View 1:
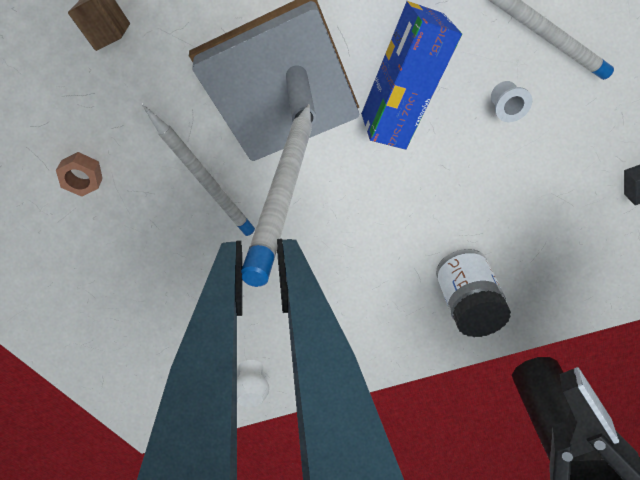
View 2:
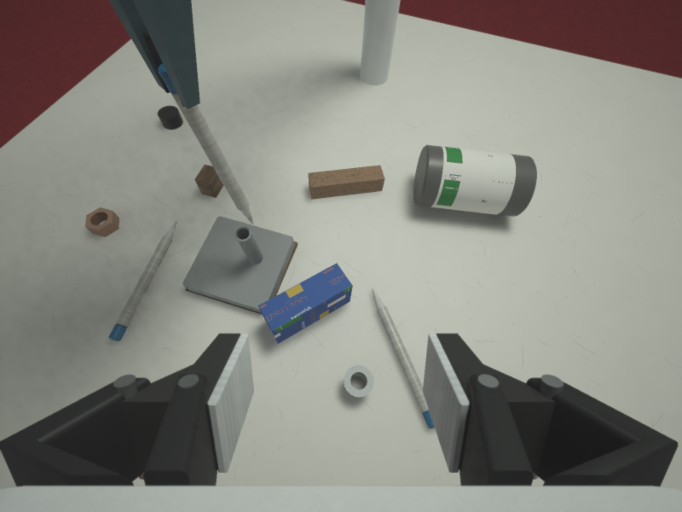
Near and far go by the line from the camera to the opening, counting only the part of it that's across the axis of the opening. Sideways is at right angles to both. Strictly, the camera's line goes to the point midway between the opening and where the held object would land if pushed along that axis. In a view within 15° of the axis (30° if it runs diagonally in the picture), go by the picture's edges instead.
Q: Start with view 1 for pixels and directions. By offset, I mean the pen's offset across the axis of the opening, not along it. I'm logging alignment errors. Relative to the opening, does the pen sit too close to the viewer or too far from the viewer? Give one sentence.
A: It sits too close to the viewer.
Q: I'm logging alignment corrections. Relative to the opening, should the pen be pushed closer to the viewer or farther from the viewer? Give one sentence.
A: It should be pushed farther from the viewer.
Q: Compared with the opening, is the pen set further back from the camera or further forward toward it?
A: Further forward
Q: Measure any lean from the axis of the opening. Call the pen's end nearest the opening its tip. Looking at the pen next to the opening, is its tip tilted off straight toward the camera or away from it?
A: Its tip is tilted off away from the camera.
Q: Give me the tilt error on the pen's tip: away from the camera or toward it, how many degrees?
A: Away from the camera, 5°
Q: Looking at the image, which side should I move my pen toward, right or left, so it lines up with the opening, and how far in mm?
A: Left, 3.9 mm
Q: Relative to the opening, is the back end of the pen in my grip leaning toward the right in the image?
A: No
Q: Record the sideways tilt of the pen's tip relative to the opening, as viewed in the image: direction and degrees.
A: Right, 14°
